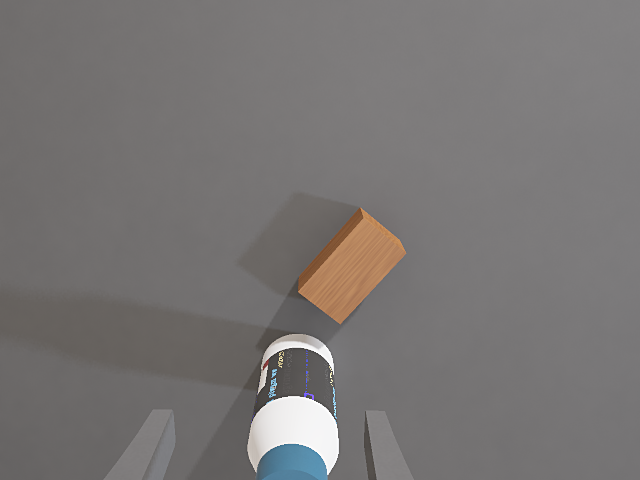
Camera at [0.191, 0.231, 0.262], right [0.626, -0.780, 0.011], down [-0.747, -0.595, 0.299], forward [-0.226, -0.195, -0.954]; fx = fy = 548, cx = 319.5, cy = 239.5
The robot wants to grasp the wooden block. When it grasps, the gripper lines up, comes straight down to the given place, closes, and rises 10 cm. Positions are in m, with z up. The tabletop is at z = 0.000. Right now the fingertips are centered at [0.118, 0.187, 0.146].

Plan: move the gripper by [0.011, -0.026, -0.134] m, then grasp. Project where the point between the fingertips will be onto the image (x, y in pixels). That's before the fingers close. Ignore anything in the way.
[347, 267]

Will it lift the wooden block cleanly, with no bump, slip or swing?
Yes
